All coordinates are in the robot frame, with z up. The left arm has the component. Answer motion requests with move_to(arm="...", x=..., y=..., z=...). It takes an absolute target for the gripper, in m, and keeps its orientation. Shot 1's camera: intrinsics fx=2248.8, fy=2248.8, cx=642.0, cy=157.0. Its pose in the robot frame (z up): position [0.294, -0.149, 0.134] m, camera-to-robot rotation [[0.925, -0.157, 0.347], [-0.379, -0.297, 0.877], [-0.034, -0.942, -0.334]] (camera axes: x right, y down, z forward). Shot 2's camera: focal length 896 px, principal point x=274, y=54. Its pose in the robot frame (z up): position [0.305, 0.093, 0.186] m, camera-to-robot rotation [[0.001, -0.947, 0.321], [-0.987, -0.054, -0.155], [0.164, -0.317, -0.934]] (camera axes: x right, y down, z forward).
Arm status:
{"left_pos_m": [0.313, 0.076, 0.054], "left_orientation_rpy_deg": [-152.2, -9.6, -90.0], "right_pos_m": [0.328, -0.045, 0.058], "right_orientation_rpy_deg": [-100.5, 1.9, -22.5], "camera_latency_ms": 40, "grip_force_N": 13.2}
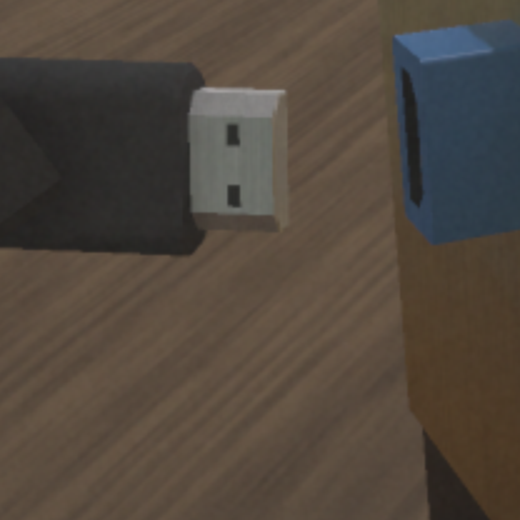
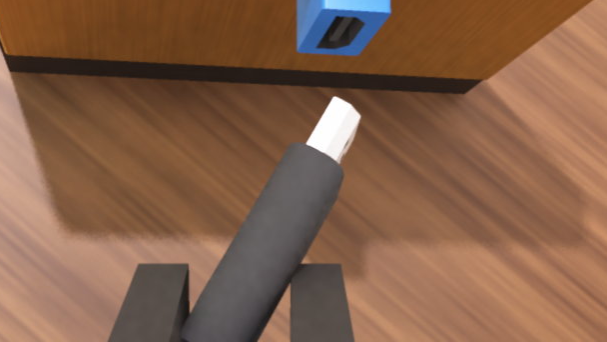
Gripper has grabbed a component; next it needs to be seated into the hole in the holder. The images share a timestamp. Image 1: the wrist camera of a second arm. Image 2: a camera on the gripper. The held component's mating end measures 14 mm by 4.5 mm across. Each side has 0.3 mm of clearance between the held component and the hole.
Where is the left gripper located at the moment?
[0.313, 0.076, 0.054]
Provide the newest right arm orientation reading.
[-100.5, 1.9, -22.5]
